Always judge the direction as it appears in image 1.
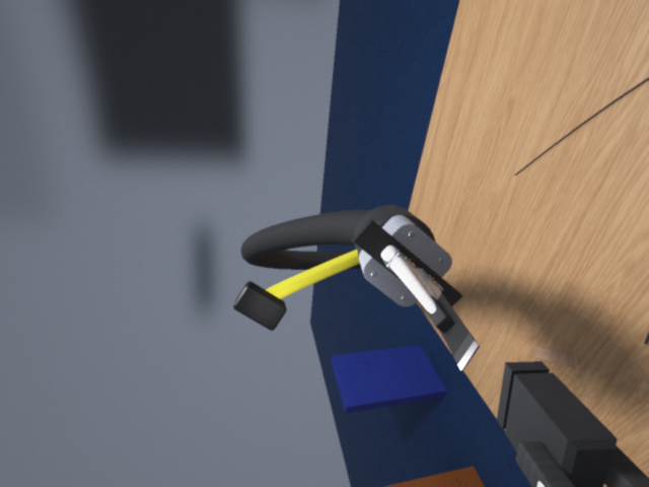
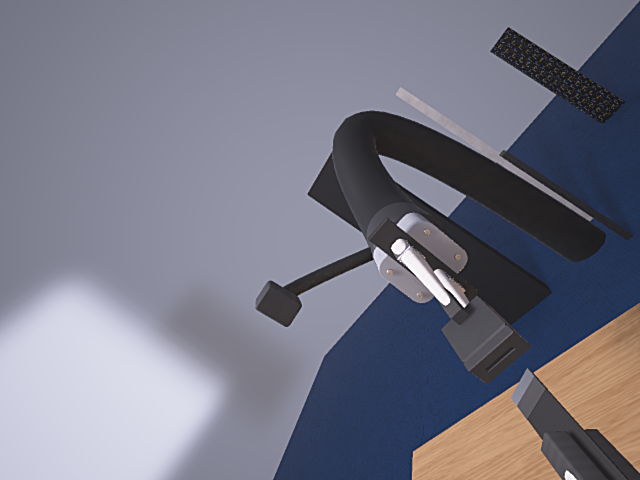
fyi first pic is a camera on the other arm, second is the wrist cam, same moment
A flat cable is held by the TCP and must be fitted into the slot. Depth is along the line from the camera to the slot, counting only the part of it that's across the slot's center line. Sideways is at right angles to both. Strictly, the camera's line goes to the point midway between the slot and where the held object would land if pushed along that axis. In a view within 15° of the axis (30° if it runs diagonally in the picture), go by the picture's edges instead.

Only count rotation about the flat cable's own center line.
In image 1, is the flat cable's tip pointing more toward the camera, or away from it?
toward
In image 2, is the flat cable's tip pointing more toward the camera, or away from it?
away
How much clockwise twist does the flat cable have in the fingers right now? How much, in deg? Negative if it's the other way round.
-17
